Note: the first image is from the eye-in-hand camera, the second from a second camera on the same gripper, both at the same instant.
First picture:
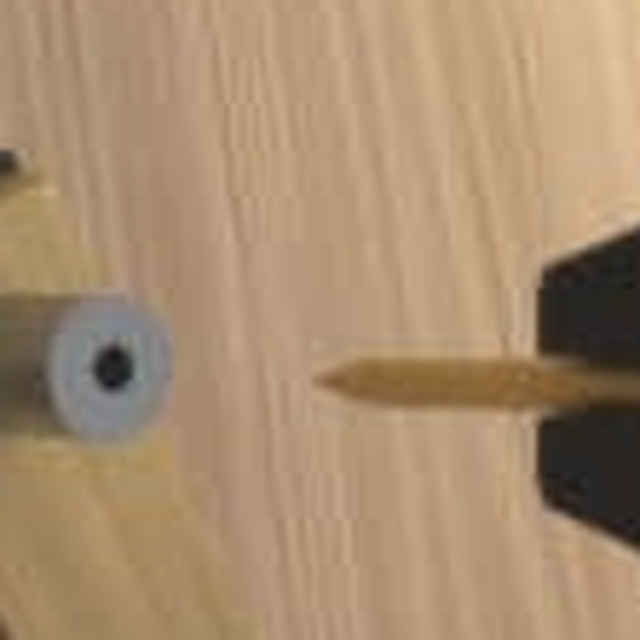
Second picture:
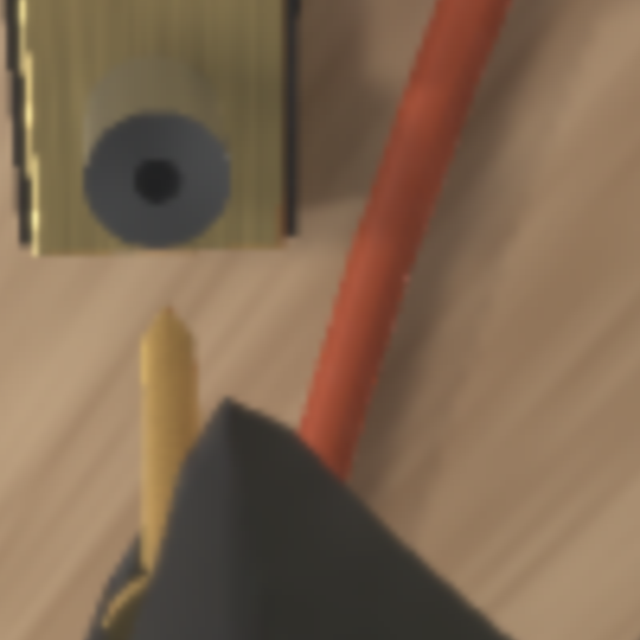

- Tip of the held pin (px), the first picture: (316, 380)
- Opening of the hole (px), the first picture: (113, 368)
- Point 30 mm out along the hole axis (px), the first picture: (341, 381)
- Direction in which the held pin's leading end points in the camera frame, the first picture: [-0.81, 0.00, 0.59]
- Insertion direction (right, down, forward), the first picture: [-0.81, -0.02, 0.59]
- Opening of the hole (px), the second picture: (157, 181)
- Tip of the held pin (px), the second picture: (167, 308)
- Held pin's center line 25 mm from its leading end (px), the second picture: (174, 475)
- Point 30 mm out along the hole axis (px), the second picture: (167, 323)
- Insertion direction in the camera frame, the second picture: [-0.01, -0.47, 0.88]
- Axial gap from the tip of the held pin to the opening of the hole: 27.2 mm
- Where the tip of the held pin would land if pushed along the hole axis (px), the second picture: (158, 181)
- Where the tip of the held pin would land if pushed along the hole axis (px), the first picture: (113, 368)
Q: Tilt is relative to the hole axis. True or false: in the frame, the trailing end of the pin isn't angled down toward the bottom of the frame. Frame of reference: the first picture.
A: True
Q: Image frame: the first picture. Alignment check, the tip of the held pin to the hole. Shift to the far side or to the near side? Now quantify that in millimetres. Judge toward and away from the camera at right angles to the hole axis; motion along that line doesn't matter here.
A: Far side, 0.1 mm
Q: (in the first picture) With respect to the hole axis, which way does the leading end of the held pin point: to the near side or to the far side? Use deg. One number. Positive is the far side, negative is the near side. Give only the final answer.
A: 0
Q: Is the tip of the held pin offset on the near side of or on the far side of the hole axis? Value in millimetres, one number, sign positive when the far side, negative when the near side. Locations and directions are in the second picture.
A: 0.0
